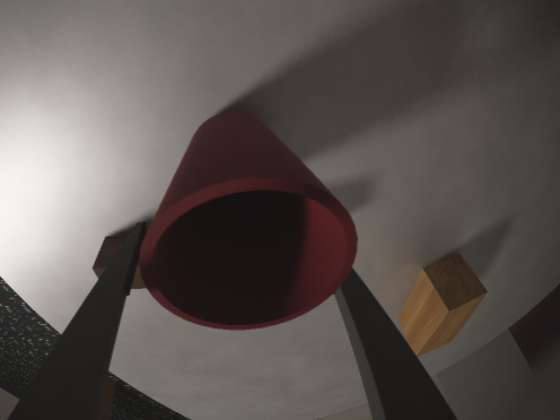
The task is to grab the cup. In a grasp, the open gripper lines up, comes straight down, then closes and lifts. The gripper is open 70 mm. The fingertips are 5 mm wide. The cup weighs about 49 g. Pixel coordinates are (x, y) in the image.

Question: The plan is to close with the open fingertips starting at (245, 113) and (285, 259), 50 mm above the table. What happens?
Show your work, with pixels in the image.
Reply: Way in: clear.
The fingers overlap it by 33 mm from their tips.
Width at the pads: 62 mm
Once gripped, the pads press on it about 20° from head-on.
Weight: about 49 g
Center of mass: (239, 194), 11 mm horizontally from the middle of where it's gripped
The pads can hold that.
Answer: It's held firmly, and lifts cleanly.
